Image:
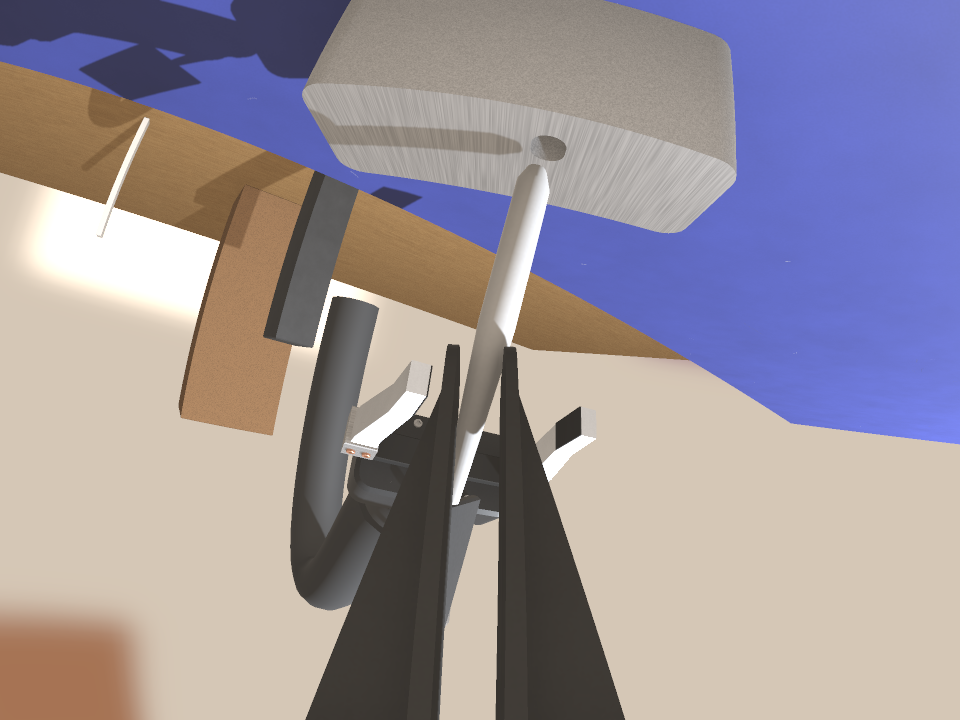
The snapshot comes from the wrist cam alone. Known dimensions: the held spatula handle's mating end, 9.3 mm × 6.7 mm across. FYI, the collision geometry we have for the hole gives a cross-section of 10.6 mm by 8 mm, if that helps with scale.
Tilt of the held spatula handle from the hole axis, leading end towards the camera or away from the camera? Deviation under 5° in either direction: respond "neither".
neither

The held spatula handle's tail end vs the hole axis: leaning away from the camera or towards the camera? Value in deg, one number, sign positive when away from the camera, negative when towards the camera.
0

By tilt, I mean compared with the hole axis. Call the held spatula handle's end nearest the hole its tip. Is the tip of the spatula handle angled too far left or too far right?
Too far right

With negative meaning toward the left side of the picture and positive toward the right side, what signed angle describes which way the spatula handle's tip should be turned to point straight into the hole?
-2°

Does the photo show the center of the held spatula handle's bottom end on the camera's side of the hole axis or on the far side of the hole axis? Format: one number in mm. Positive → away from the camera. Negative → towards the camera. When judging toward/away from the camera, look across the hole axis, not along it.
1

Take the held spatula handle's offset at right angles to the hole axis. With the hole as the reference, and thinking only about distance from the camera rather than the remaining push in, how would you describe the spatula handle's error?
Further from the camera than the target

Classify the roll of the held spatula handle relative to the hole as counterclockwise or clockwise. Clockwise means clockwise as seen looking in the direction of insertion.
counterclockwise

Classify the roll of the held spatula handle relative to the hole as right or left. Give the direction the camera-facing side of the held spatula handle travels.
left

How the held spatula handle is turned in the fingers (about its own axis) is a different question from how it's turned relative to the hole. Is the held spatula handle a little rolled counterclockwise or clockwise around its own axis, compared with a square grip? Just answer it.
counterclockwise

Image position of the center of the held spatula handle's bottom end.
[537, 170]

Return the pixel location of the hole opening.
[548, 148]

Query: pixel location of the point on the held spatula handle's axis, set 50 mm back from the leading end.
[480, 389]

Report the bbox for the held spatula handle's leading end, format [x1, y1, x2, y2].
[527, 163, 546, 177]

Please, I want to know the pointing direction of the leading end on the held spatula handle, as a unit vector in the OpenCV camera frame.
[0.25, -0.96, 0.09]

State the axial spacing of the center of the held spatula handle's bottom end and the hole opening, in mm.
6 mm

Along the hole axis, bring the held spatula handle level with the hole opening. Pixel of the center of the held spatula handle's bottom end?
[541, 149]

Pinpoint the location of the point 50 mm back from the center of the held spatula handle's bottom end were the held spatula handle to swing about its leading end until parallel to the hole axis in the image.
[490, 391]
